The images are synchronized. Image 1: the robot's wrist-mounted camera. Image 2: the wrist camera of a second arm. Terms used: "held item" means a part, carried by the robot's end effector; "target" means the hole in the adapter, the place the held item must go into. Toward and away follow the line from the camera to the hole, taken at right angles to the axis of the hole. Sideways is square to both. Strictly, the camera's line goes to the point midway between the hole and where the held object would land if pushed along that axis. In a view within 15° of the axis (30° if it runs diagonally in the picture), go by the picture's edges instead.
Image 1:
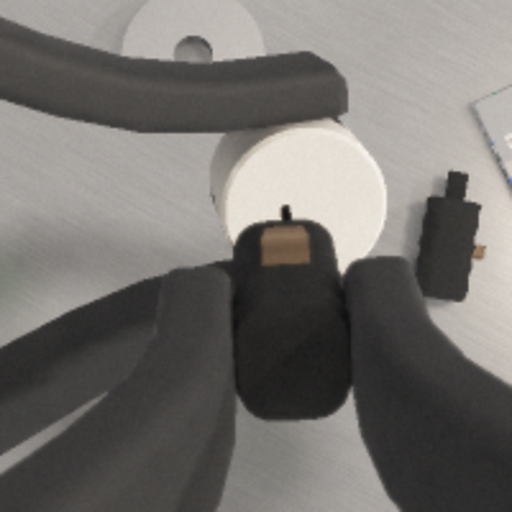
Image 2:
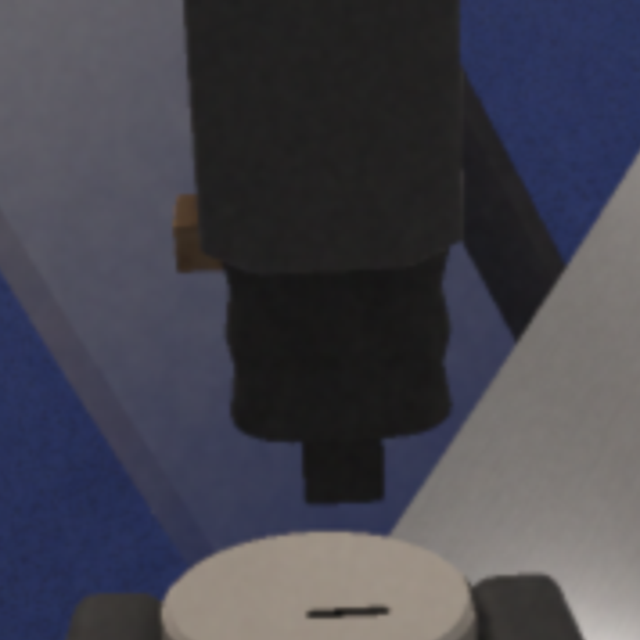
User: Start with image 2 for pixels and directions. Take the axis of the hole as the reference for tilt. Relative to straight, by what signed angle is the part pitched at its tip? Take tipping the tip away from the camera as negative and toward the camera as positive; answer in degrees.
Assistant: -7°
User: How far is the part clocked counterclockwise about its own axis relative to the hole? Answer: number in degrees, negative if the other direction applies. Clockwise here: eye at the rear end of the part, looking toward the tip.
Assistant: -1
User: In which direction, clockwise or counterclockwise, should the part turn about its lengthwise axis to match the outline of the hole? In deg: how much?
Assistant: counterclockwise, 1 degree
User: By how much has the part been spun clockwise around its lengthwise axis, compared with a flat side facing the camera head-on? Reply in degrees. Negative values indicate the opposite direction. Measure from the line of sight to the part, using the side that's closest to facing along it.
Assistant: -1
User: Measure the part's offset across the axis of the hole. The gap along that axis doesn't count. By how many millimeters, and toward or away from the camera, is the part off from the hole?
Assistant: 2.1 mm toward the camera.
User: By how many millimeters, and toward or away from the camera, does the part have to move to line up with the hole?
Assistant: 2.1 mm away from the camera.
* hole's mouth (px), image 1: [286, 225]
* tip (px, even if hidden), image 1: [283, 251]
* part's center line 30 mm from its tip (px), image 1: [291, 346]
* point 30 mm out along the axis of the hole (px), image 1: [328, 308]
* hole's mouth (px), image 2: [348, 612]
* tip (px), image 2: [344, 500]
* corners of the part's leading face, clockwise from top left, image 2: [304, 498], [384, 494], [385, 501], [304, 506]
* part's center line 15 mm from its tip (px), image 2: [336, 308]
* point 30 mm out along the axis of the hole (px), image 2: [334, 219]
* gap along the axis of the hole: 10.1 mm
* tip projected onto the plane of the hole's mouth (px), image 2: [349, 626]
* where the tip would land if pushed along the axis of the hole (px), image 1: [271, 226]
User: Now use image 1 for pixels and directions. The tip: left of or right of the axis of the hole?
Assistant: left
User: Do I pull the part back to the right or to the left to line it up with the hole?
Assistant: right
